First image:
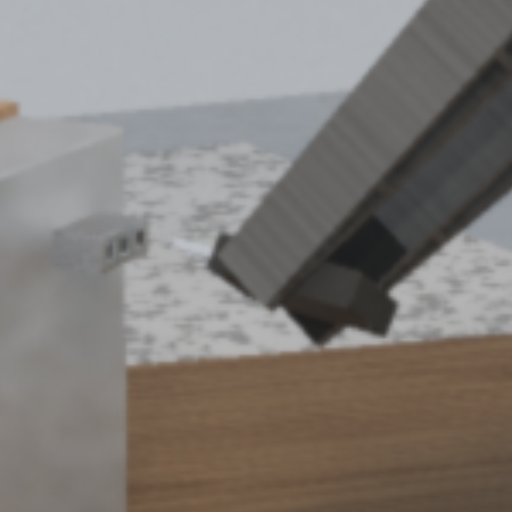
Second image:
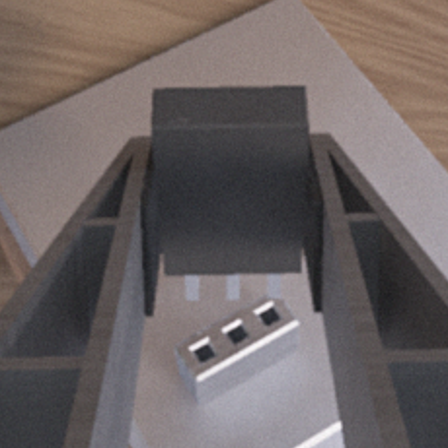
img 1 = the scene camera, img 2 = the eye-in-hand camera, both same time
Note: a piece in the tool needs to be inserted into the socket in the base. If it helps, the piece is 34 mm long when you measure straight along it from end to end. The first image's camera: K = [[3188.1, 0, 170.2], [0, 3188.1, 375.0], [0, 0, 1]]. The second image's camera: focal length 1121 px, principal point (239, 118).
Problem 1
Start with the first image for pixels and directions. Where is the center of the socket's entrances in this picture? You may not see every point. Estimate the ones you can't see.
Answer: (126, 245)

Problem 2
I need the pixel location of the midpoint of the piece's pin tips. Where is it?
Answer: (189, 253)

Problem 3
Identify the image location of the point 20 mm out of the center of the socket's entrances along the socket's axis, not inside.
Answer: (237, 259)

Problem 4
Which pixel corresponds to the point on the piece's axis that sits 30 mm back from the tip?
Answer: (351, 299)

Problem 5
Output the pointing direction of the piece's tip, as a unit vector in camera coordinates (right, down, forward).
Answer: [-0.83, -0.26, 0.49]

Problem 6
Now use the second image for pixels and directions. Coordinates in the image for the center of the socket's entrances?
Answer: (236, 333)

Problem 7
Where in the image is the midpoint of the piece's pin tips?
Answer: (233, 294)

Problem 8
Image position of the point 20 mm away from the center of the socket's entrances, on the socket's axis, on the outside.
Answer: (231, 262)

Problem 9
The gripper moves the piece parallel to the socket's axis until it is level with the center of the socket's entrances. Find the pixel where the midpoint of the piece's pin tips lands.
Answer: (236, 333)

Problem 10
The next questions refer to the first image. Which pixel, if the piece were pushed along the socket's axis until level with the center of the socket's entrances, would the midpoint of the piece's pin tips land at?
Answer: (126, 245)

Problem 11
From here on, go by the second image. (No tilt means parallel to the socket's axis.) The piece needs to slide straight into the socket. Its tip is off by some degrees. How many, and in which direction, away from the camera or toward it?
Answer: 8 degrees, toward the camera.

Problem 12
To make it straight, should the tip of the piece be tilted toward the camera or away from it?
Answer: The tip should be tilted 8° away from the camera.

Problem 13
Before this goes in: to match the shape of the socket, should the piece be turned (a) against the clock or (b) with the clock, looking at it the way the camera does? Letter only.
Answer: a

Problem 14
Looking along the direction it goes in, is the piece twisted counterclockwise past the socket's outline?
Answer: No.

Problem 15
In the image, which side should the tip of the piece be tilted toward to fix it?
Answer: Right

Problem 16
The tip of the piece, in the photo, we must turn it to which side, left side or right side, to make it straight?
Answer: right

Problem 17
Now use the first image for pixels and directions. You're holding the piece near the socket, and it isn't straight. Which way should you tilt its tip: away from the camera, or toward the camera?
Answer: toward
